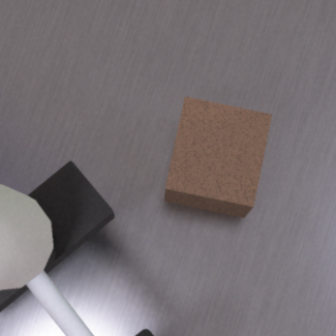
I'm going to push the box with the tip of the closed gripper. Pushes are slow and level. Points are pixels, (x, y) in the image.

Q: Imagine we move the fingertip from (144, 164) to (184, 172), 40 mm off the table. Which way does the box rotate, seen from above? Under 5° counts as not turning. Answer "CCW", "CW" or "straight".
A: CCW
